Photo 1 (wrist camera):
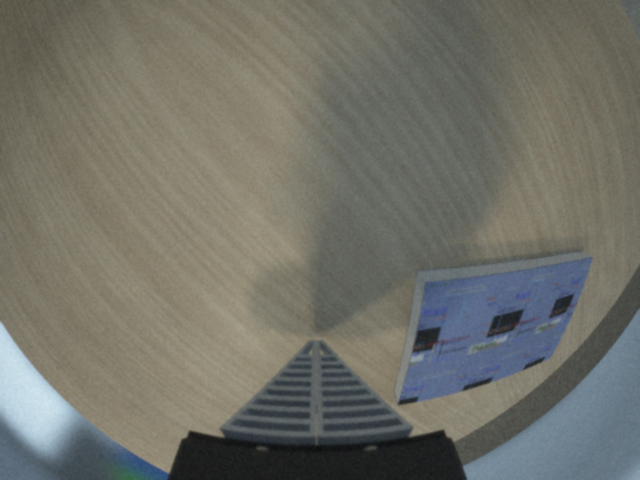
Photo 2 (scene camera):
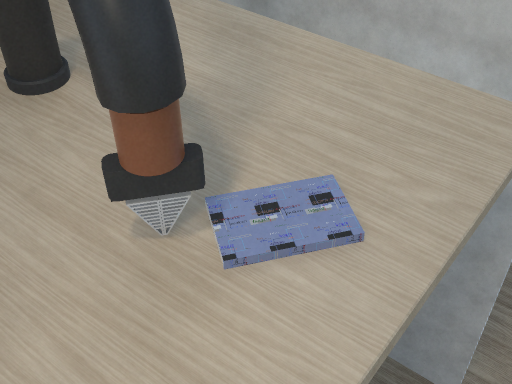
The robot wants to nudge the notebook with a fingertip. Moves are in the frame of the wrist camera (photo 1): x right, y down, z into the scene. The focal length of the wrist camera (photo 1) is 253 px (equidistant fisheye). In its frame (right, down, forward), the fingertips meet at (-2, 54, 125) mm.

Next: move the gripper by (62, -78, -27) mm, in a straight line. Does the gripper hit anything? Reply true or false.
false

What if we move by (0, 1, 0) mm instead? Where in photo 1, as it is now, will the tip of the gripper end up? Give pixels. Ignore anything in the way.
(316, 345)

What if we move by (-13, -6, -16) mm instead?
(288, 344)
